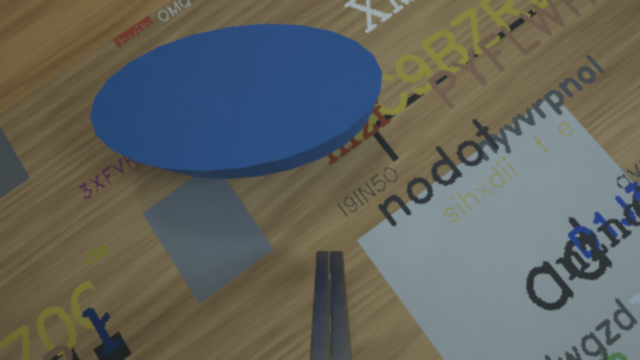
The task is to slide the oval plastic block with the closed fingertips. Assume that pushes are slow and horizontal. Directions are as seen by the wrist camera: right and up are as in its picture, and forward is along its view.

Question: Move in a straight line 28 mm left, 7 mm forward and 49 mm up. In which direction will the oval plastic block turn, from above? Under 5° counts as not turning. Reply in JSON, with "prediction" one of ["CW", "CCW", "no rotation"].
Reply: {"prediction": "no rotation"}

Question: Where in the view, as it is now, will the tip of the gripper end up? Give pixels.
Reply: (255, 127)

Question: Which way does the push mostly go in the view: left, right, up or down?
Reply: up

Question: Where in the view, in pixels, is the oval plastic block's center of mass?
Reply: (244, 106)

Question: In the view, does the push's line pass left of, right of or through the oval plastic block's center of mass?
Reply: Through it

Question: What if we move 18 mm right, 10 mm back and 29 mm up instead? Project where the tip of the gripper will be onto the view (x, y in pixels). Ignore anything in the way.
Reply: (388, 181)

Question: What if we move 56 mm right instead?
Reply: (488, 263)

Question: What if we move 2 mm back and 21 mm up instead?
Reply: (330, 204)

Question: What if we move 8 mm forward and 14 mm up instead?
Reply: (329, 221)
